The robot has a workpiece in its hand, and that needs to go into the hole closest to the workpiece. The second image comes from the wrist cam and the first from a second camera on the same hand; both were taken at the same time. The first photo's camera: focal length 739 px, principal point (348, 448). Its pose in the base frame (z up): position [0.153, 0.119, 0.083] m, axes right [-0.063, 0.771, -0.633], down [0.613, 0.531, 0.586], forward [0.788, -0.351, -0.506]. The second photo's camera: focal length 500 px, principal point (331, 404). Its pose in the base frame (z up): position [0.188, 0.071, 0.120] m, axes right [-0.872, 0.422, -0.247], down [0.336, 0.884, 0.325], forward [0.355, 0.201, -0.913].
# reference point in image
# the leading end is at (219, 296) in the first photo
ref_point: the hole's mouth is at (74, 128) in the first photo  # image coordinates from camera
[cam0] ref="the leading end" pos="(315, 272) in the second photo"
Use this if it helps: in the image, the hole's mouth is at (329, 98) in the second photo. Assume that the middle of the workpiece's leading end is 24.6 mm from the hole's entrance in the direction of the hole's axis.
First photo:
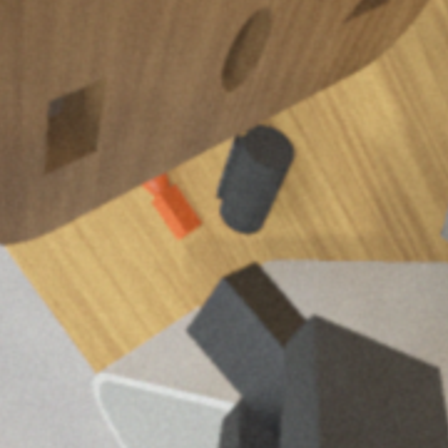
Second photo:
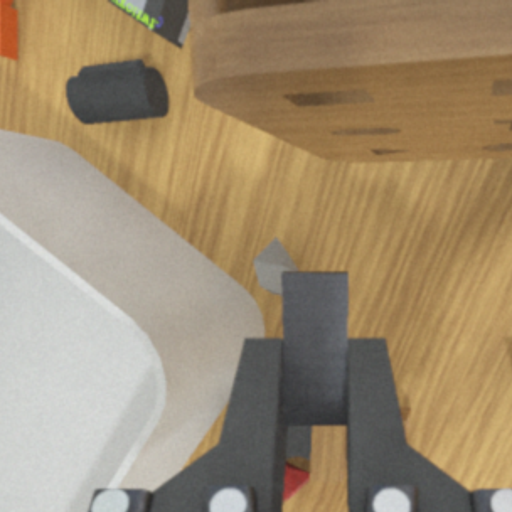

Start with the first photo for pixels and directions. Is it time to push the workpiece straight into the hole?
Not yet. Roll the workpiece 14° anticlockwise, as seen from its back end. Shift the workpiece 2.9 mm toward the viewer. Then slide it straight in.
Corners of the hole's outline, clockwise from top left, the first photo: (48, 101), (107, 77), (96, 151), (44, 176)
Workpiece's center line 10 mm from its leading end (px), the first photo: (274, 360)
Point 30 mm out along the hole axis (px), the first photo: (250, 324)
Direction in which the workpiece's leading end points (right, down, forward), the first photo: [-0.65, -0.76, -0.01]
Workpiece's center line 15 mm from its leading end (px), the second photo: (315, 360)
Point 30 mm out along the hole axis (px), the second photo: (330, 306)
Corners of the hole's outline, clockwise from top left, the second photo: (280, 94), (366, 89), (376, 102), (297, 106)
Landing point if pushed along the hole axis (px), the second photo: (313, 101)
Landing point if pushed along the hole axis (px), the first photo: (80, 141)
